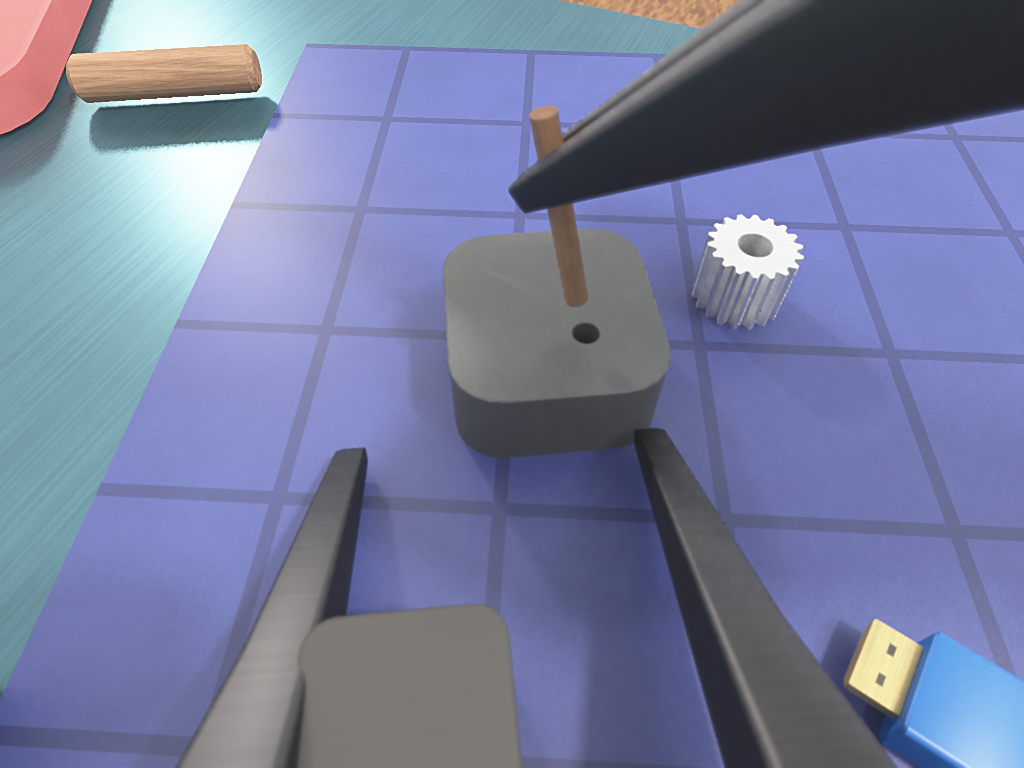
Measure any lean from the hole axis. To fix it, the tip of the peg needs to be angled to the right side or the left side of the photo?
It needs to be angled to the left side.
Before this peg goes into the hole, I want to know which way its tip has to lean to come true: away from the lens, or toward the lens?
Away from the lens
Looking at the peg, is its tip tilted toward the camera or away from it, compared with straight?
toward
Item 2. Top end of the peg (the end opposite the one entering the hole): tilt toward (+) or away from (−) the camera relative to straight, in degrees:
-5°
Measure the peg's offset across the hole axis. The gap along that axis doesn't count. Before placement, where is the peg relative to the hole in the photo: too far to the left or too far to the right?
It's too far to the left.
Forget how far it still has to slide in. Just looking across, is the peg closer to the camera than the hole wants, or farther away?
farther away
